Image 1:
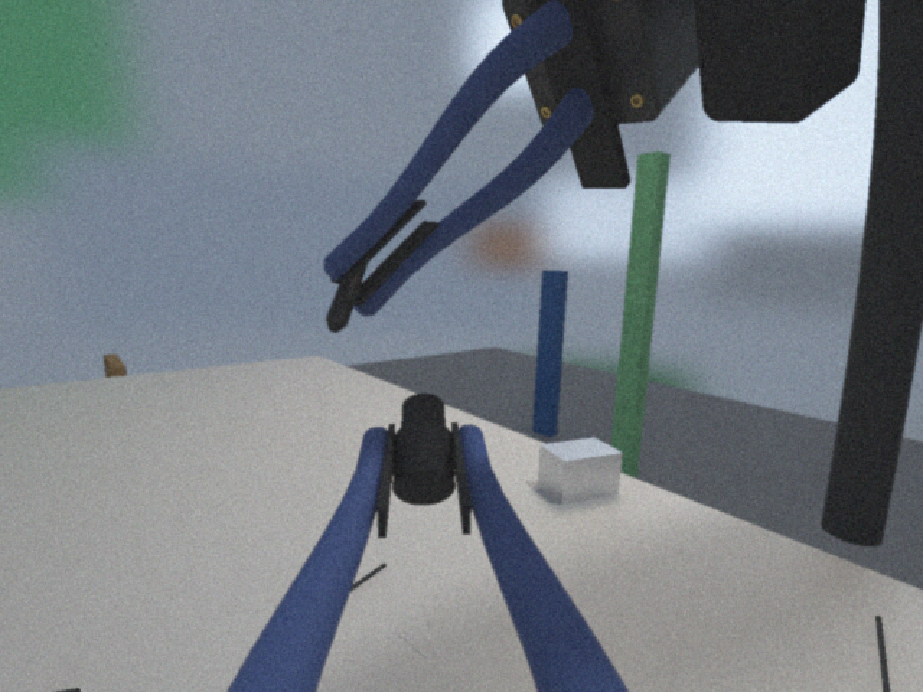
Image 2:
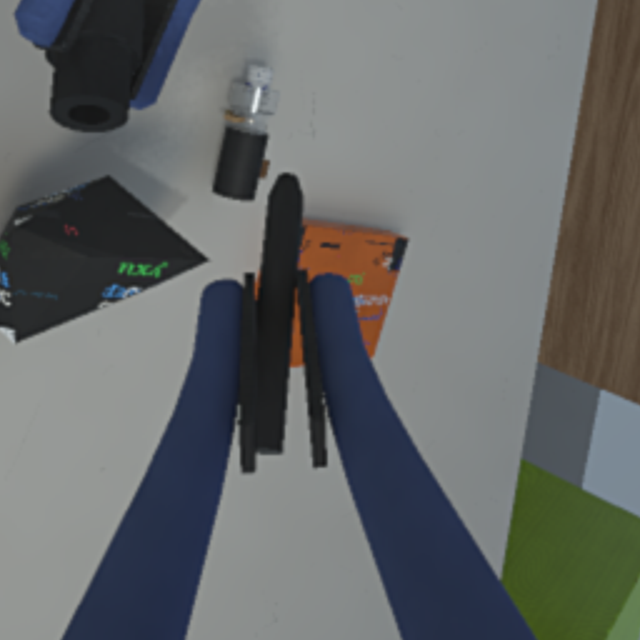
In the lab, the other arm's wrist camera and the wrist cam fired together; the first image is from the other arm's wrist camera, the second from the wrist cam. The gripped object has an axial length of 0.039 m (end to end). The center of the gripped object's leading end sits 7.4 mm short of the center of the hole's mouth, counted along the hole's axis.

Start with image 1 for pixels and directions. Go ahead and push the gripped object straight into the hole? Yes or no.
No. Swing the gripped object's back end 4° left and 6° closer to the camera, pivoting on its tip. Move the gripped object 23 mm right and 18 mm farther from the camera. Then guide it straight in.
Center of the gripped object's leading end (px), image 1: (334, 327)
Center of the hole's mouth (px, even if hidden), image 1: (423, 407)
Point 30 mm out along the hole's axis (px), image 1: (422, 332)
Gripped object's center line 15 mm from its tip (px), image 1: (346, 296)
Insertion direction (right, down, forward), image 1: [0.07, 0.67, -0.74]
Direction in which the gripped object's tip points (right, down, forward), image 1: [0.01, 0.58, -0.82]
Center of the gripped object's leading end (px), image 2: (287, 177)
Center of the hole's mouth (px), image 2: (89, 114)
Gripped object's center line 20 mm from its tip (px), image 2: (275, 305)
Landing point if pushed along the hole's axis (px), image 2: (285, 134)
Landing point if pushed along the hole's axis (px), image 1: (330, 348)
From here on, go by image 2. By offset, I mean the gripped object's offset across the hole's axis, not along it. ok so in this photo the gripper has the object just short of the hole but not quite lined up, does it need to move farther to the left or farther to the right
farther to the left
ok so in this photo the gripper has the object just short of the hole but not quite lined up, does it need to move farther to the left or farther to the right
farther to the left
